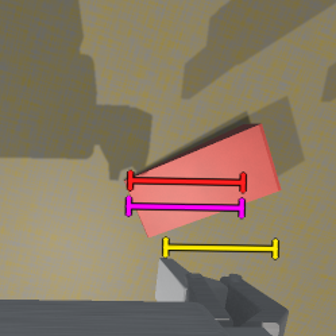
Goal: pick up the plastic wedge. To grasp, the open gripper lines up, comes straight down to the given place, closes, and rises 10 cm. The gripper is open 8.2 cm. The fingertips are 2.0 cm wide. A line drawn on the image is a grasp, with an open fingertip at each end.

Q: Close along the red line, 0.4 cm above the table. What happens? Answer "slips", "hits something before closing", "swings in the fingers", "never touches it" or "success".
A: hits something before closing
